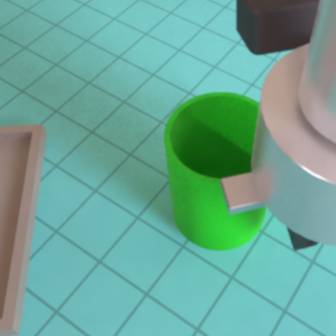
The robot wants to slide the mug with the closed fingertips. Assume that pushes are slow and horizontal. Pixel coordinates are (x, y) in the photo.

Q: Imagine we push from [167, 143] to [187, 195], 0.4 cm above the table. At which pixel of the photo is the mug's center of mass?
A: [228, 175]

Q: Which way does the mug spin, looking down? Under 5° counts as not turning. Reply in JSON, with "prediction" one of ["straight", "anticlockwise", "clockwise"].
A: {"prediction": "anticlockwise"}
